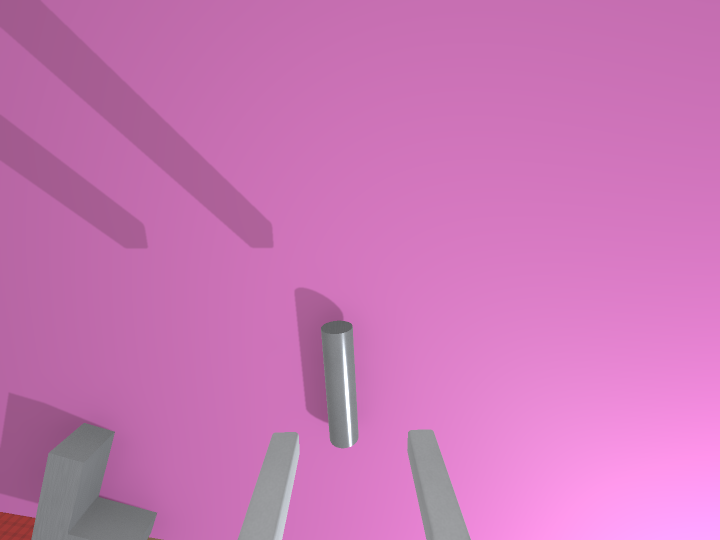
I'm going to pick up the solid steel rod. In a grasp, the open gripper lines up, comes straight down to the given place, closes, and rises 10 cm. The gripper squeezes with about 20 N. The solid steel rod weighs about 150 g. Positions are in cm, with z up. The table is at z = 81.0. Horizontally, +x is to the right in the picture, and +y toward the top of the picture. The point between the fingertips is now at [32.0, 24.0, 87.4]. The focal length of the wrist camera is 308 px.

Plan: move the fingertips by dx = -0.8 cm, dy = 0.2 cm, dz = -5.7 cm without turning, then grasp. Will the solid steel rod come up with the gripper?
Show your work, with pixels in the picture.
Open fingertips: [302, 365] and [378, 364]
Their height above the table: 0.7 cm
Way in: clear.
The fingers overlap it by 1.1 cm from their tips.
Width at the pads: 1.8 cm
Once gripped, the pads press on it head-on.
Weight: about 150 g
Center of mass: [340, 384], 1.2 cm horizontally from the middle of where it's gripped
The pads can hold that.
Answer: Yes.

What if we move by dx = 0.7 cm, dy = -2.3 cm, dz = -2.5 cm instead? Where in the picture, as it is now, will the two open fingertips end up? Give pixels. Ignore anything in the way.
[323, 441] and [411, 439]

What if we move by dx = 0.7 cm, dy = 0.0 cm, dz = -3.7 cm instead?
[324, 389] and [409, 387]

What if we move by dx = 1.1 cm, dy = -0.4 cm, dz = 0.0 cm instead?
[325, 449] and [432, 447]

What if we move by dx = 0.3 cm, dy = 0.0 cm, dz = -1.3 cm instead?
[311, 420] and [409, 418]

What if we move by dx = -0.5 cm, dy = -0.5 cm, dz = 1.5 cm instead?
[279, 485] and [399, 482]

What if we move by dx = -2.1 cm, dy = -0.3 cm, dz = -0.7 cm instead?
[254, 436] and [357, 434]
